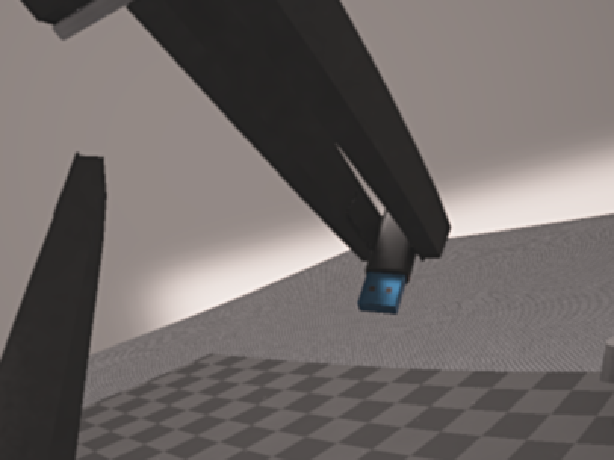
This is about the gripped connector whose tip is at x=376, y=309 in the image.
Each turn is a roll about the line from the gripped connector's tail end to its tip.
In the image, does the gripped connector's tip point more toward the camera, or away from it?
Toward

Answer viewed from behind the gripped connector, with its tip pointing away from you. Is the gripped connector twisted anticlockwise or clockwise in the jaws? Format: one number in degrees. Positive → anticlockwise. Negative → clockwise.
+18

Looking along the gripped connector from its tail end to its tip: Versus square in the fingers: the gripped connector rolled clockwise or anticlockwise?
Anticlockwise

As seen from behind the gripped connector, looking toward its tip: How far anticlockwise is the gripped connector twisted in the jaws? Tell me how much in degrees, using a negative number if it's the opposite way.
+18

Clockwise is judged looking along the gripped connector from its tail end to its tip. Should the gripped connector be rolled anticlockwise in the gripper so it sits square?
No
